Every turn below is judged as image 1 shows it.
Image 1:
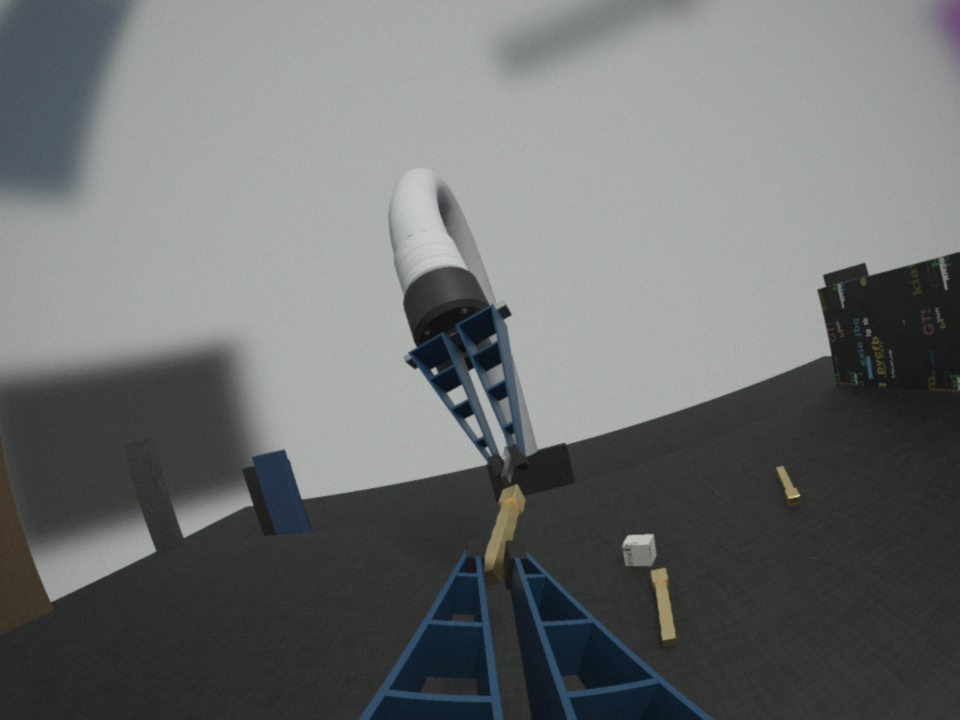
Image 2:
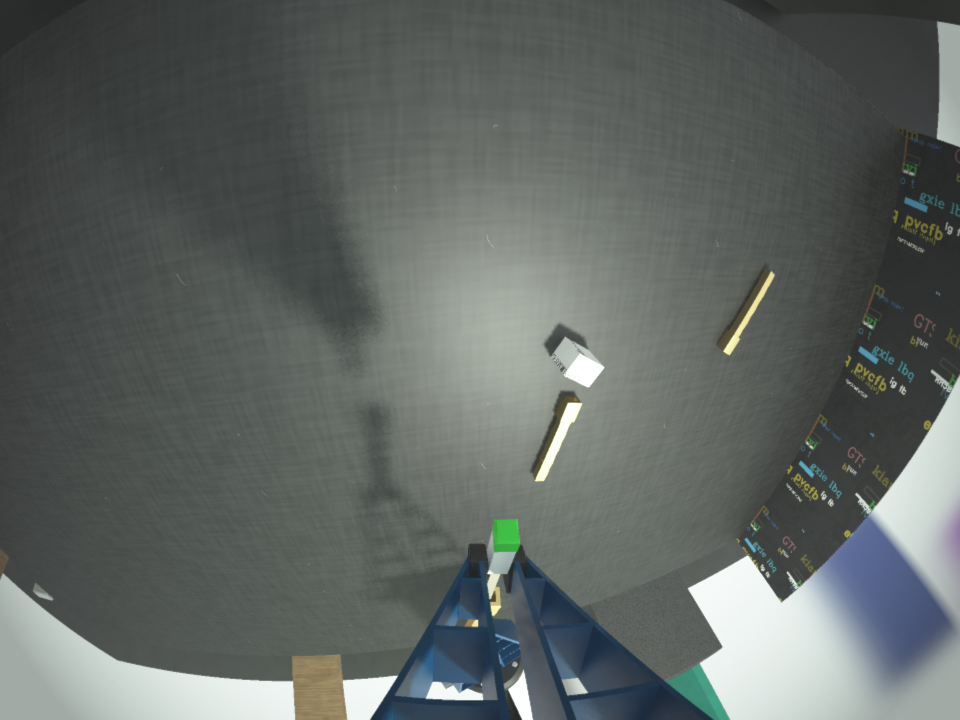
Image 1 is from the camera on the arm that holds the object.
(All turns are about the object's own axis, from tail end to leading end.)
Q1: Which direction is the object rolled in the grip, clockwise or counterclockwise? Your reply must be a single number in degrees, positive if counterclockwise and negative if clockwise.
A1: 32

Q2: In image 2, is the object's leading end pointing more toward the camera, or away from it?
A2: Toward

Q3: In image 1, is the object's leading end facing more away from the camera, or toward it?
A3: Away
